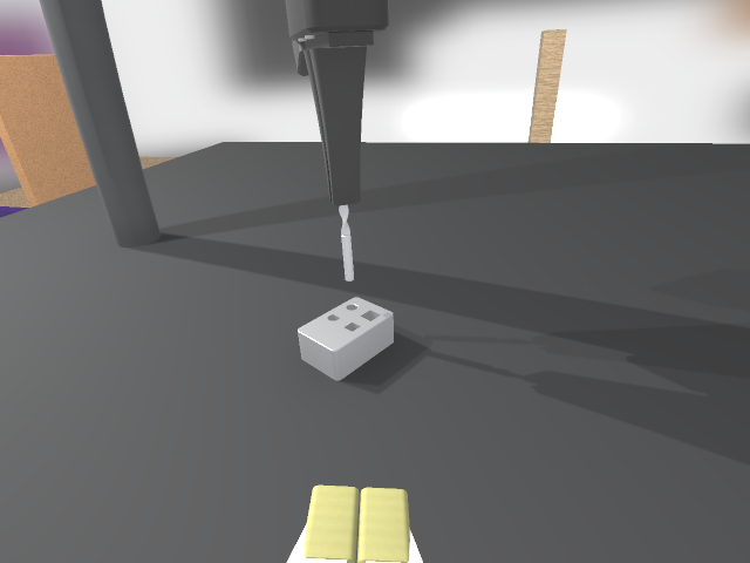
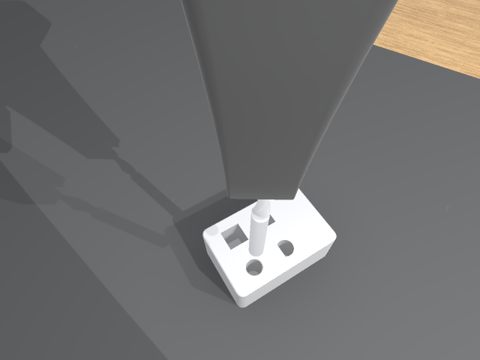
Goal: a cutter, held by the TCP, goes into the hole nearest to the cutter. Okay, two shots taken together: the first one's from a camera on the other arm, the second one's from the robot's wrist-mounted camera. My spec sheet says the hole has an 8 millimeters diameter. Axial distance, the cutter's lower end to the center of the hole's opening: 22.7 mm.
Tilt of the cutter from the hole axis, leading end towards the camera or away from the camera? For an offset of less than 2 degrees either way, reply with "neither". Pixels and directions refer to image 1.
neither
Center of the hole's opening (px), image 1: (352, 307)
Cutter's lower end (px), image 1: (349, 279)
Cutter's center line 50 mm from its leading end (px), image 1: (343, 212)
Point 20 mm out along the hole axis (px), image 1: (350, 283)
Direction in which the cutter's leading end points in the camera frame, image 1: [0.05, 0.88, 0.47]
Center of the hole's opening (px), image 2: (254, 266)
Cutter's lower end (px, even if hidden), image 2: (256, 249)
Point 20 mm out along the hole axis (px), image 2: (255, 252)
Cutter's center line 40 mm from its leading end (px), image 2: (261, 205)
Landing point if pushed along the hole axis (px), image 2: (254, 266)
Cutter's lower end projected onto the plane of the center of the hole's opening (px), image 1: (351, 307)
